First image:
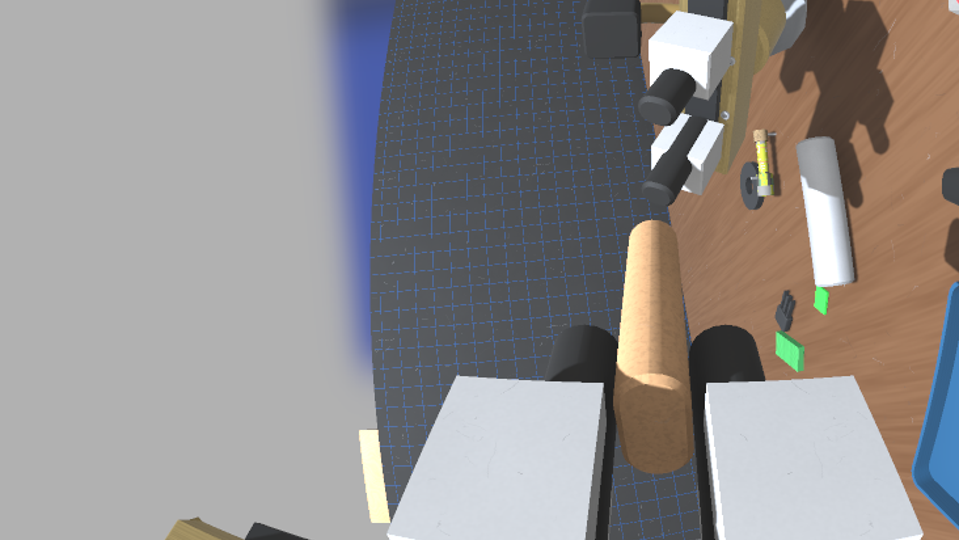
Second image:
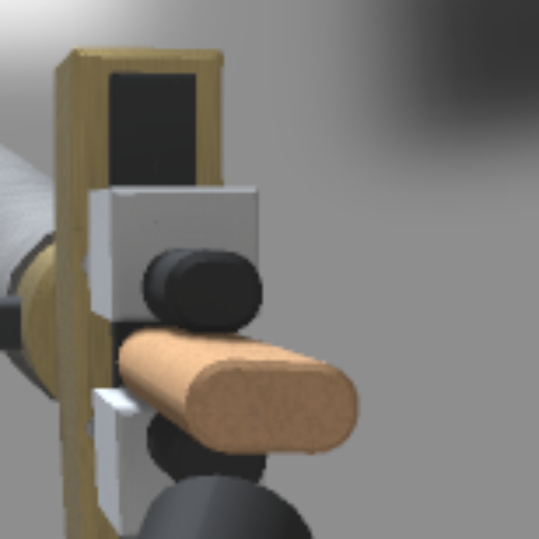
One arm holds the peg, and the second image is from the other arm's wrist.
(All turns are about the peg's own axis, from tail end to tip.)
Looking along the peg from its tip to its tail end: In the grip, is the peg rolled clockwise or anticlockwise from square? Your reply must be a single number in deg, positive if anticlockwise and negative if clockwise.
-5

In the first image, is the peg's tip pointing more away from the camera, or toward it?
away

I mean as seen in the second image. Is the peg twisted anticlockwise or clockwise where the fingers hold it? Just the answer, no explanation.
clockwise

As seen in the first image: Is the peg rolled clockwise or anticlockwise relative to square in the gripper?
anticlockwise
